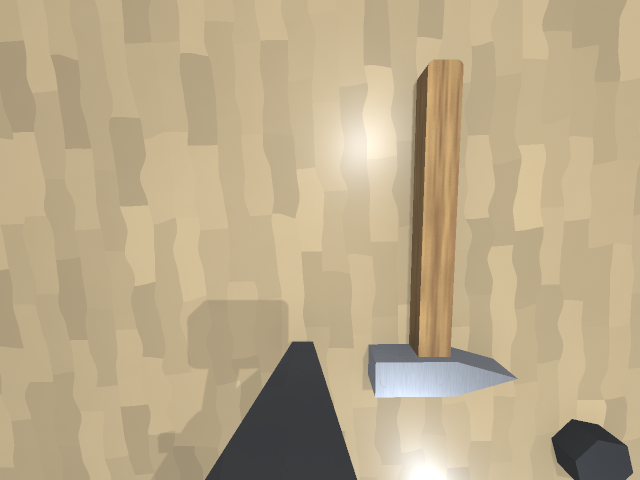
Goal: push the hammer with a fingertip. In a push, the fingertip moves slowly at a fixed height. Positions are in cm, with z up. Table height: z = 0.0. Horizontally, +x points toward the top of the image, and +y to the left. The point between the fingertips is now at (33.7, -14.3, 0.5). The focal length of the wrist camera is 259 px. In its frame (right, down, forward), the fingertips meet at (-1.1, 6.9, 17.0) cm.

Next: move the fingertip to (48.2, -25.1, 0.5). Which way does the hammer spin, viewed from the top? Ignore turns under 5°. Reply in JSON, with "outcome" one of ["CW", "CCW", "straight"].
{"outcome": "CW"}
